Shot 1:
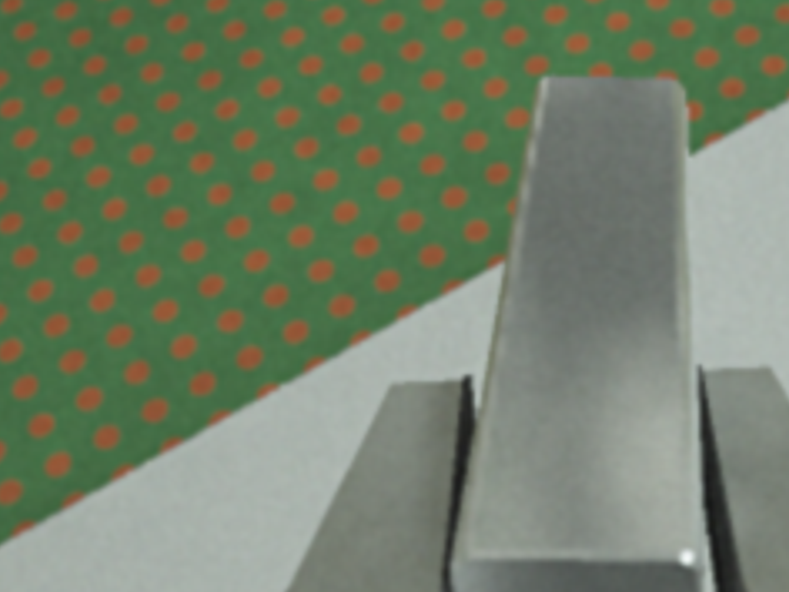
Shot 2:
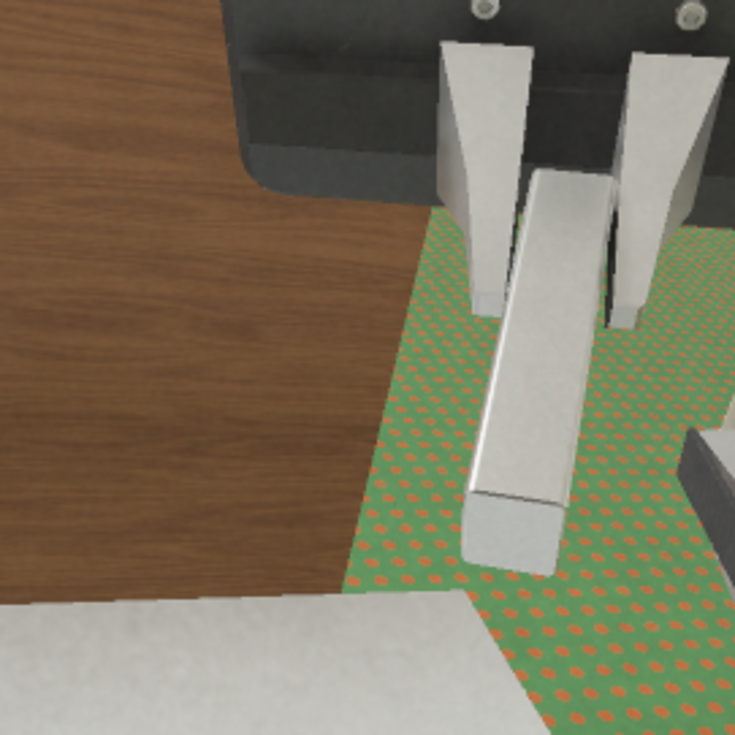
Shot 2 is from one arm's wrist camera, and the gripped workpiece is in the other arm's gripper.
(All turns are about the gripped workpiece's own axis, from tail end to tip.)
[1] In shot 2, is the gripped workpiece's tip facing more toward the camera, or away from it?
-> toward

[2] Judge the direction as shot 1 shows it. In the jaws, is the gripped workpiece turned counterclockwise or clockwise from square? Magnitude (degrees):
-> clockwise, 1°

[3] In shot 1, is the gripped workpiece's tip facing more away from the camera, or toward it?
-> away
